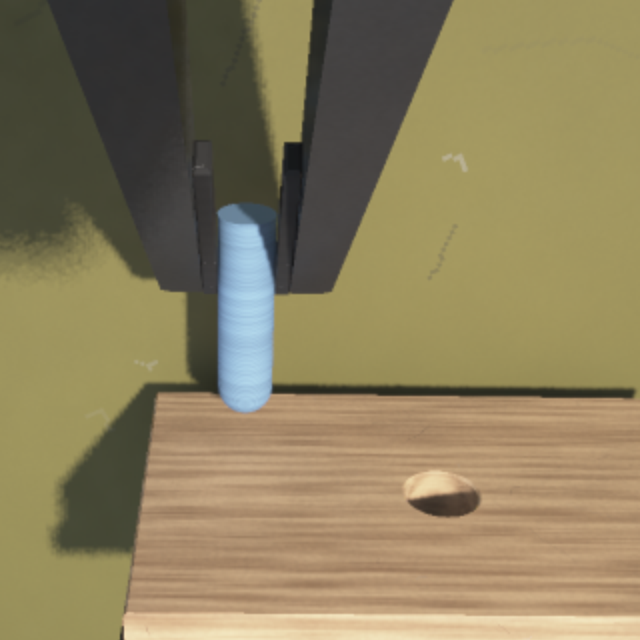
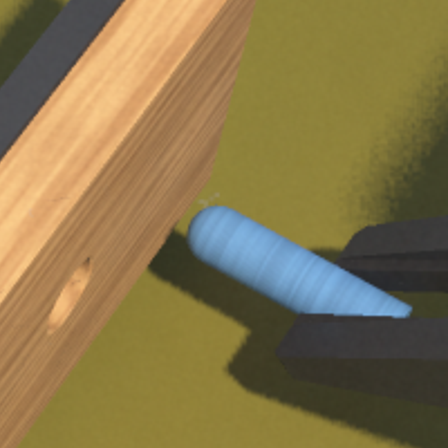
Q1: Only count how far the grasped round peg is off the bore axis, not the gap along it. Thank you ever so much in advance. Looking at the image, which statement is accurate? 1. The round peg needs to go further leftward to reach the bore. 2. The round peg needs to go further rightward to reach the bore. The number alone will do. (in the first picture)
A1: 2
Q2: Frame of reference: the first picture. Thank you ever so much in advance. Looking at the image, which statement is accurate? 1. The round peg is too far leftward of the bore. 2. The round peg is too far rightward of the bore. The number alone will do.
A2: 1
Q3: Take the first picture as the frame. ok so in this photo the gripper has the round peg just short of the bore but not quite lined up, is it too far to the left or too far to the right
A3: too far to the left
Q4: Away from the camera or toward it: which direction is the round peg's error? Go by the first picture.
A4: Away from the camera.
